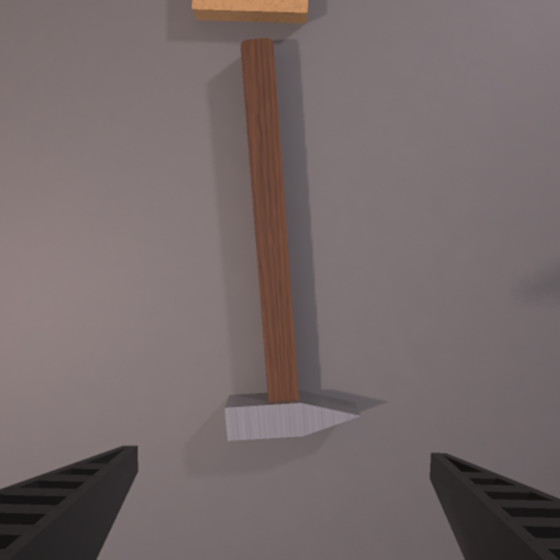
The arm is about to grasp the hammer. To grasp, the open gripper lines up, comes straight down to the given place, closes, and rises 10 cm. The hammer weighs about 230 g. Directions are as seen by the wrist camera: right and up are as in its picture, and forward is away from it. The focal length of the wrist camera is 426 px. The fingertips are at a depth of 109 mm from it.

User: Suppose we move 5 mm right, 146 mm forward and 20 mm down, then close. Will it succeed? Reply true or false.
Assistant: true

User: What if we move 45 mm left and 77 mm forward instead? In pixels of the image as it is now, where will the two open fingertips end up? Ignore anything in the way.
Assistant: (94, 385) and (265, 388)

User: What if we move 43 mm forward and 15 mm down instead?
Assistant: (178, 449) and (387, 454)

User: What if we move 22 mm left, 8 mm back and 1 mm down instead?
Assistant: (33, 476) and (348, 483)
